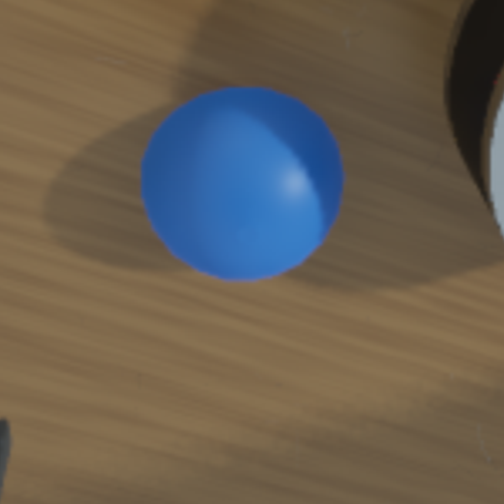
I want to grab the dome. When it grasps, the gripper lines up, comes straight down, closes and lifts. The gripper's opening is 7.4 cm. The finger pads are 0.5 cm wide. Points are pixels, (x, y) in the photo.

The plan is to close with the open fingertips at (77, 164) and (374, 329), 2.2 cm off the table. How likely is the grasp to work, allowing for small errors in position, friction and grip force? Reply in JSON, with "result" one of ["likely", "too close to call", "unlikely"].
{"result": "unlikely"}
